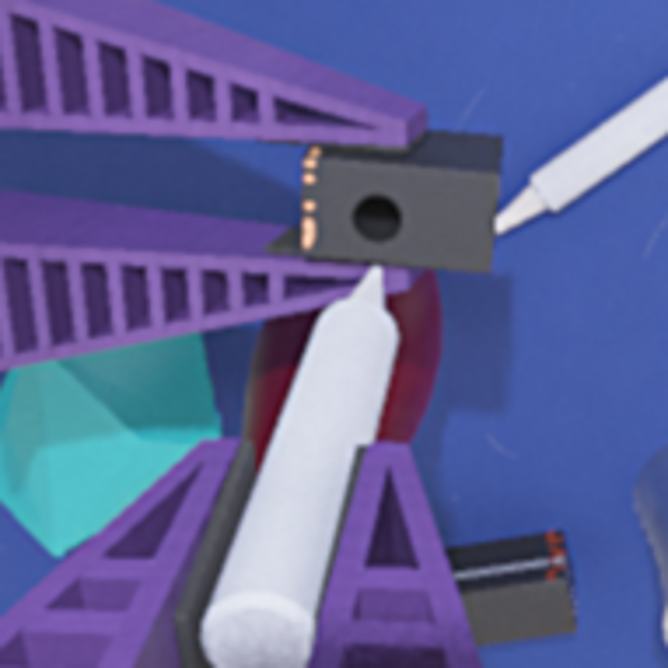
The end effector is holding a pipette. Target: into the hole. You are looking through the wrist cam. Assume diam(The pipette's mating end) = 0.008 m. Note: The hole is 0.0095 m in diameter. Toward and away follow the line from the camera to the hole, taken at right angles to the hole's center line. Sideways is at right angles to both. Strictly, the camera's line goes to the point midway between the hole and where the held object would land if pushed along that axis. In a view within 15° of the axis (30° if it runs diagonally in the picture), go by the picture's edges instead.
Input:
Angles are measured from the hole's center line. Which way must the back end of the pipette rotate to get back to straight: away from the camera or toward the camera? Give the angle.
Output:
Toward the camera, 2°

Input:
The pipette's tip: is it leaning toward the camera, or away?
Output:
toward

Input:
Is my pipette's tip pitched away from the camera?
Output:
No.

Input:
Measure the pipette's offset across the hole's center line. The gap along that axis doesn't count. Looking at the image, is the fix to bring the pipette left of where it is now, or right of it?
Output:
The fix is to bring it left.

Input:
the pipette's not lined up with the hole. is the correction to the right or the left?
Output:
to the left
